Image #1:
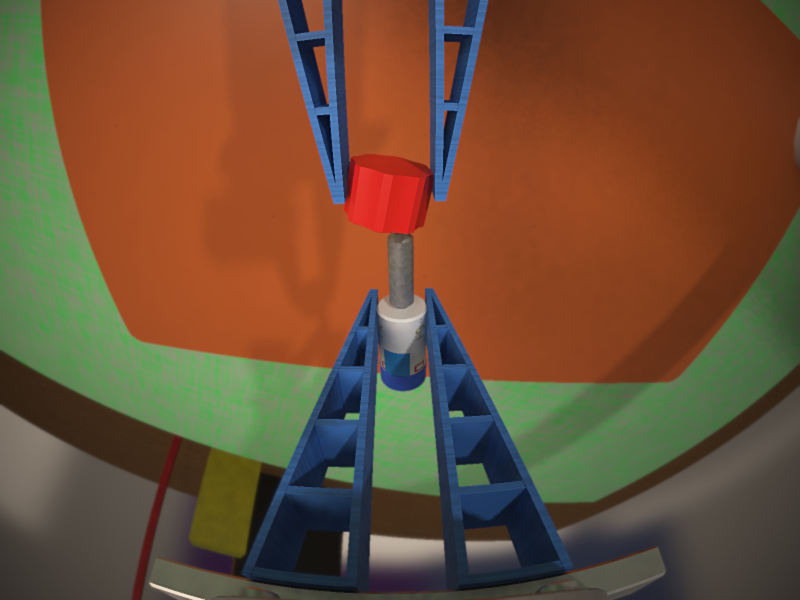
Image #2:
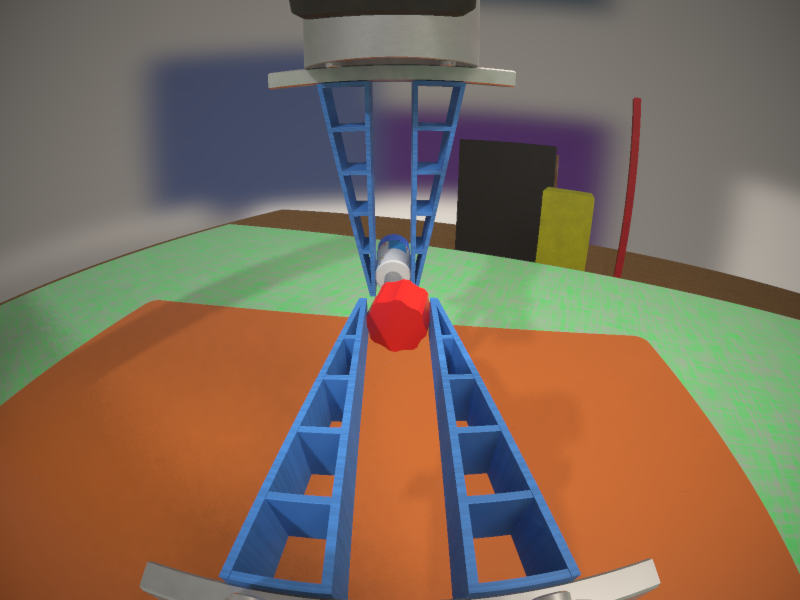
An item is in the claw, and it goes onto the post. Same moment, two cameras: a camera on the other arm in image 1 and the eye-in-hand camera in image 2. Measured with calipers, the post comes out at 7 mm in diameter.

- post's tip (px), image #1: [400, 231]
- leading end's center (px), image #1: [383, 217]
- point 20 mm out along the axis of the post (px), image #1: [398, 155]
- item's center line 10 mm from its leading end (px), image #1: [391, 177]
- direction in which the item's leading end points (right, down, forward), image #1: [-0.19, 0.82, 0.55]
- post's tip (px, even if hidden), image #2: [392, 307]
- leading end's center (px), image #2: [403, 304]
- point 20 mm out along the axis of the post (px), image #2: [391, 342]
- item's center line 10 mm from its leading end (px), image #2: [397, 321]
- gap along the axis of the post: 6.0 mm
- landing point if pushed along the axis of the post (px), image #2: [403, 295]
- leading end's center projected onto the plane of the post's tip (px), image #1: [384, 240]
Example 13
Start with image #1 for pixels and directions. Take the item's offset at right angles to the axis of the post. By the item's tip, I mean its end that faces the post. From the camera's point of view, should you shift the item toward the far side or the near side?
The far side
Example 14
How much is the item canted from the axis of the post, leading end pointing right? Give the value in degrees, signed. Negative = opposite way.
-12
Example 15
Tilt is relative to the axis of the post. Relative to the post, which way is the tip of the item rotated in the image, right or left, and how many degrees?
Left, 12 degrees
